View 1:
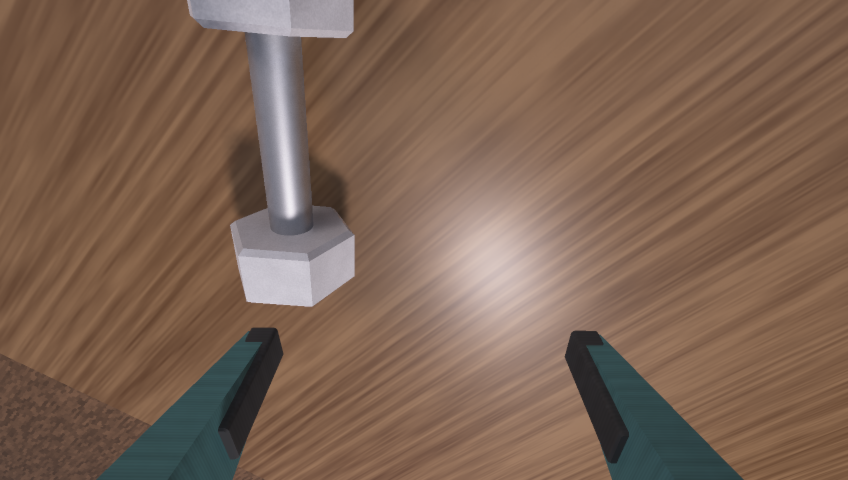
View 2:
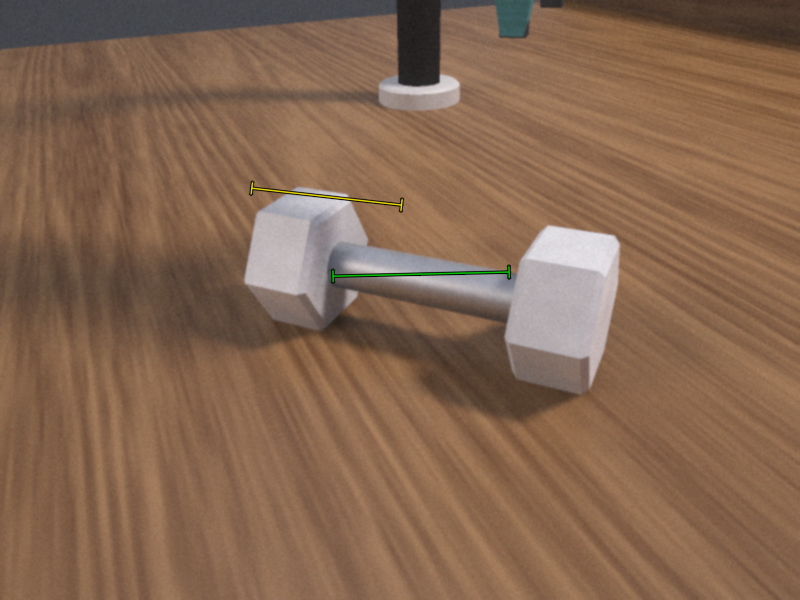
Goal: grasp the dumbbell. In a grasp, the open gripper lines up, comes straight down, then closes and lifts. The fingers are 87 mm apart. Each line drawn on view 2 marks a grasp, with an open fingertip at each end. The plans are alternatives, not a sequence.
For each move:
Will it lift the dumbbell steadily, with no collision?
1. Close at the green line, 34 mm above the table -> No
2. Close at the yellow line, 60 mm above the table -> No
